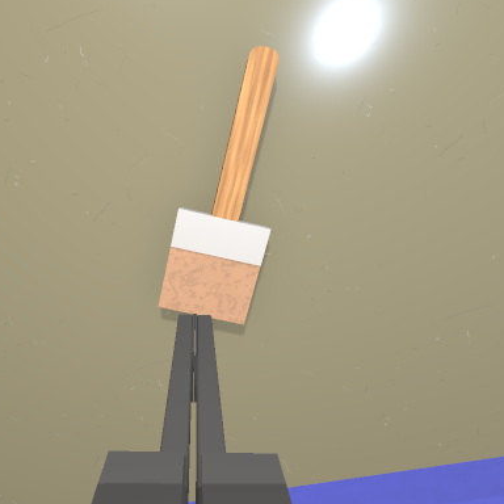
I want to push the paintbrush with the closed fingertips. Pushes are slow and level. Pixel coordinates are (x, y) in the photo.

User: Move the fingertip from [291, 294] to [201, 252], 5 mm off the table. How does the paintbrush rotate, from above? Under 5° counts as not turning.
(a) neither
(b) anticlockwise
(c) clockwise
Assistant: c
